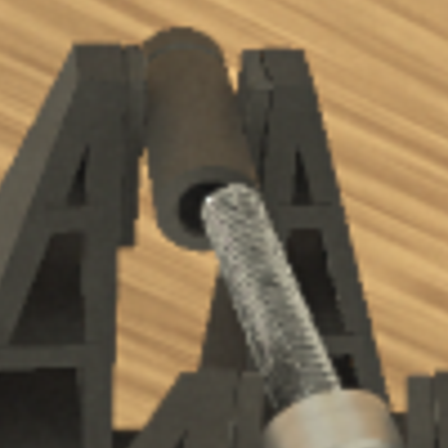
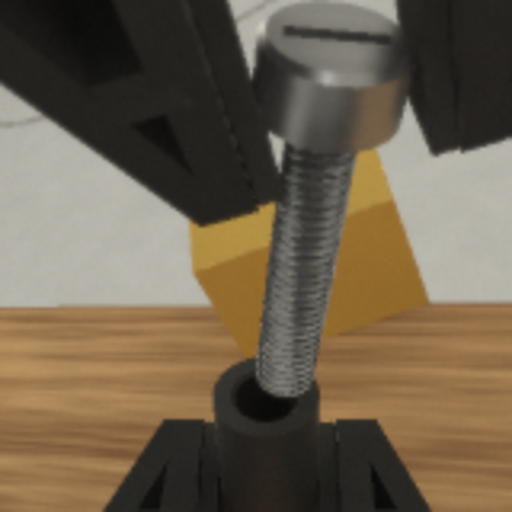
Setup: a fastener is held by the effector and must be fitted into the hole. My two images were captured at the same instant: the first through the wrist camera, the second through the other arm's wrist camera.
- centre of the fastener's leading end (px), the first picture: (230, 207)
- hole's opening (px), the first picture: (209, 209)
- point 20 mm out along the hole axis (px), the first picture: (244, 379)
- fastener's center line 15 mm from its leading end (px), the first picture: (281, 333)
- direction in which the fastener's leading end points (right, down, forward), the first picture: [-0.34, -0.62, 0.70]
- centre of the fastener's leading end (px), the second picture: (284, 375)
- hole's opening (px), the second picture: (266, 394)
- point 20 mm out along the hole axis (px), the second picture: (258, 197)
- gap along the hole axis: 1.2 mm
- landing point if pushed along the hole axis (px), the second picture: (284, 385)
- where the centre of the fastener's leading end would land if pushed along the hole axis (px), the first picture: (228, 199)
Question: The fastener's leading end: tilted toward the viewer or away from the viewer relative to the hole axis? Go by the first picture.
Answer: toward
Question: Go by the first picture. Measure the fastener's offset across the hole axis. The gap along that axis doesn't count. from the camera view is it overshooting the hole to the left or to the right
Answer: to the right
